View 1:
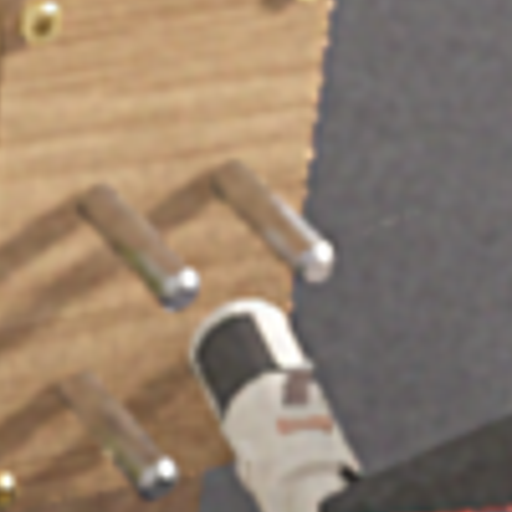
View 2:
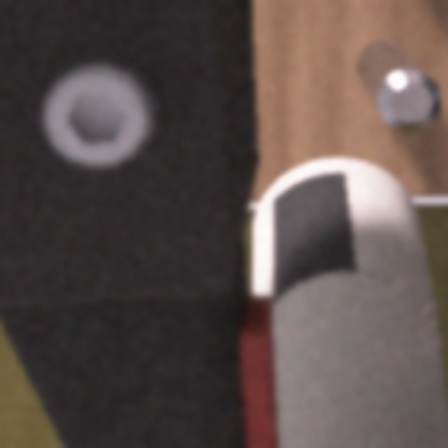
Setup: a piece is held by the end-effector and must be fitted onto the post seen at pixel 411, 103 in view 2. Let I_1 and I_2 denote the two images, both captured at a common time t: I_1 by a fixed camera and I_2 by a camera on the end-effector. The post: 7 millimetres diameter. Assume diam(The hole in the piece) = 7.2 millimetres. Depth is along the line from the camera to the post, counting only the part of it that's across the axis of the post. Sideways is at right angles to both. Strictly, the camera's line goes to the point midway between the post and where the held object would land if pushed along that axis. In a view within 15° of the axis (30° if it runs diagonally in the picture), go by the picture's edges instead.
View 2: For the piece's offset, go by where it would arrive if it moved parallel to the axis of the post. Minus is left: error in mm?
-10.1 mm
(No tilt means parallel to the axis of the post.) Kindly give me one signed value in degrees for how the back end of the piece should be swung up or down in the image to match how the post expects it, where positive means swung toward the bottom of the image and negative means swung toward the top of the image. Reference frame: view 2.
-14°
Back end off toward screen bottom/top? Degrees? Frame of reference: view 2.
Toward screen bottom, 14°
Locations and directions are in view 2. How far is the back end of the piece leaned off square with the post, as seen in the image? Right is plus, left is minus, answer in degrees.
-2°
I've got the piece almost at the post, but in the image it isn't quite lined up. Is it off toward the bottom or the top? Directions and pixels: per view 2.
bottom
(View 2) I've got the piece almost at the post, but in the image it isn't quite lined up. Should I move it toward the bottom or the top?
top
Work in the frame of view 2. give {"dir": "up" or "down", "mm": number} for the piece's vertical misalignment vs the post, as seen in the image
{"dir": "down", "mm": 6.8}
